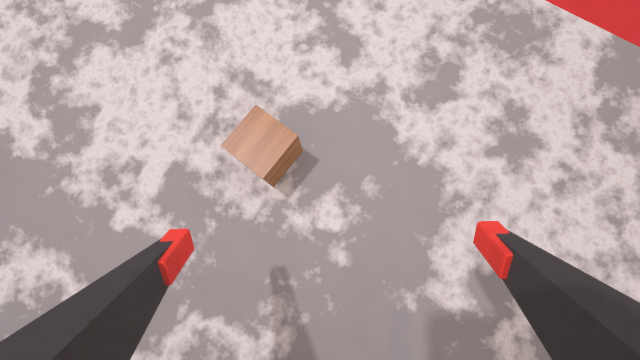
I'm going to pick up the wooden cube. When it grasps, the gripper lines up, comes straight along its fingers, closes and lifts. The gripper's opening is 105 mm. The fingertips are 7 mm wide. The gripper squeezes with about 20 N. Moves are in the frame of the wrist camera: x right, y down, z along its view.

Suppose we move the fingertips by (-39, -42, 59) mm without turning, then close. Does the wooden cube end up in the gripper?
Yes.
